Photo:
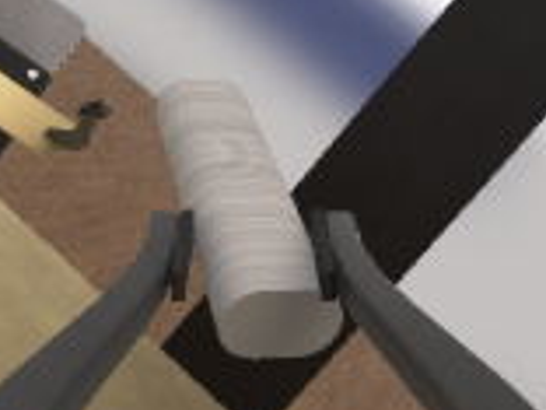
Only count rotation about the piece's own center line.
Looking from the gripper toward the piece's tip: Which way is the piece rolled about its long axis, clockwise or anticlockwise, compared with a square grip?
clockwise
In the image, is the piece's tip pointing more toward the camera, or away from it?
away
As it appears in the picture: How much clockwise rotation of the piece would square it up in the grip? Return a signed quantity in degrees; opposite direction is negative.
-9
